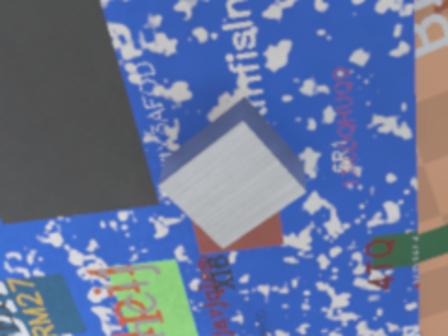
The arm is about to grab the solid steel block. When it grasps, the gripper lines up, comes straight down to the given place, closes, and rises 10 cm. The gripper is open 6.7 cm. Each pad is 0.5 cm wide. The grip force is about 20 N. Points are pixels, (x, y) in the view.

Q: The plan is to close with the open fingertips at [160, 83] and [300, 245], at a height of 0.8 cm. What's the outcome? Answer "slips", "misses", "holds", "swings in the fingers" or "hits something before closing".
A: holds
